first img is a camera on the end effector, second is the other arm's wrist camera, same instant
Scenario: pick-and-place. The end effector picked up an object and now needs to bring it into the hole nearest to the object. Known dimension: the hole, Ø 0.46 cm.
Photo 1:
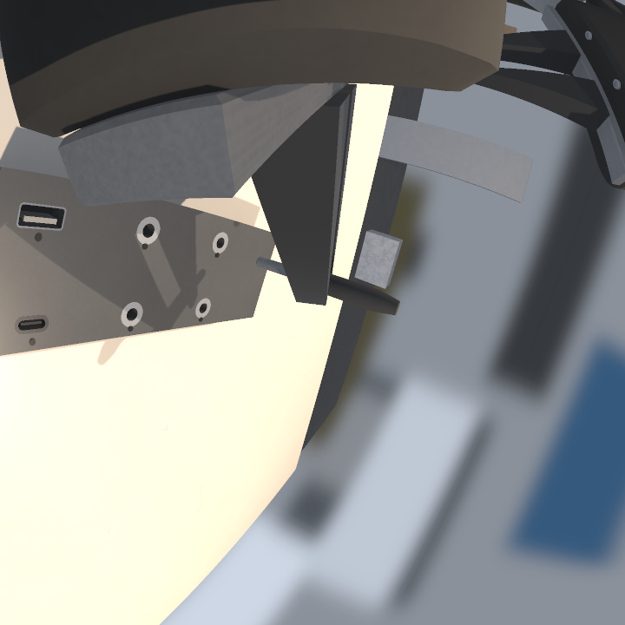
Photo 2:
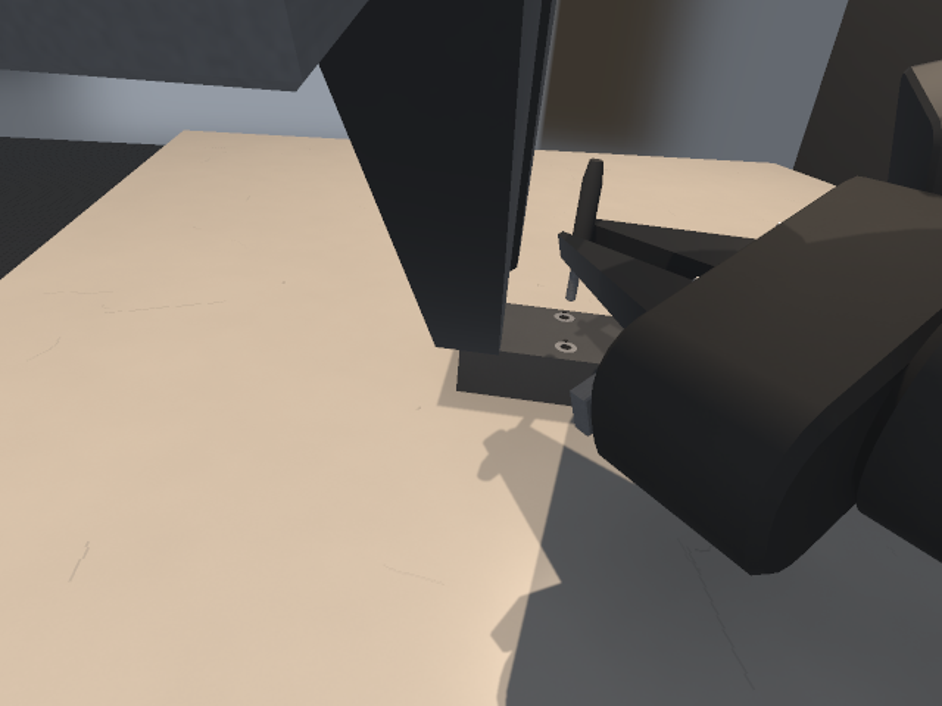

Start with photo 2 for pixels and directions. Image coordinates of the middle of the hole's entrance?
[565, 347]

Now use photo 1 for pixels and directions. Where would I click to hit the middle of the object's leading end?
[258, 261]

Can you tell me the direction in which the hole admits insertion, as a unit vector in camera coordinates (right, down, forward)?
[-0.86, -0.37, 0.34]

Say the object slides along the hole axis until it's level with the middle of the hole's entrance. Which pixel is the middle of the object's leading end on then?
[221, 247]

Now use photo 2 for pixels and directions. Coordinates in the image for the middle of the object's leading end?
[570, 299]

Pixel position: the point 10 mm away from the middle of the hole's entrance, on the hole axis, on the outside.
[569, 324]

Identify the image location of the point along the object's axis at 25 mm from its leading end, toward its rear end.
[581, 238]

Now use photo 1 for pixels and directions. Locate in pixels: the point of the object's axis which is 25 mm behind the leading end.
[317, 280]

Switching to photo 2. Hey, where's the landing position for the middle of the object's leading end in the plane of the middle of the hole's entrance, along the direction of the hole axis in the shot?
[562, 344]

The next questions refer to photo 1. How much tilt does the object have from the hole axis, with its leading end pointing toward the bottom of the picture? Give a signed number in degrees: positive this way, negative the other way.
2.3

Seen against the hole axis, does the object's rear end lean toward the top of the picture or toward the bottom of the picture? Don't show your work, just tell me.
Up

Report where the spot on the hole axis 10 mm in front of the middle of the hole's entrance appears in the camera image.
[238, 249]

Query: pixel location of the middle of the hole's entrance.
[220, 242]

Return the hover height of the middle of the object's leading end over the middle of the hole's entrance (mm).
20

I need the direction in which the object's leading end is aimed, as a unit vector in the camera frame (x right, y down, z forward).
[-0.87, -0.33, 0.35]

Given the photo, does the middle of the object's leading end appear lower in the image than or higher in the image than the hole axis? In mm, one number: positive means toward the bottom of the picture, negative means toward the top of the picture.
2

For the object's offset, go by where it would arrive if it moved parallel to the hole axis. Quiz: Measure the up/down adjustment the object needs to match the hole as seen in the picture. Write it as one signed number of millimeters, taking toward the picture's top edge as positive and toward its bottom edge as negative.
+2 mm
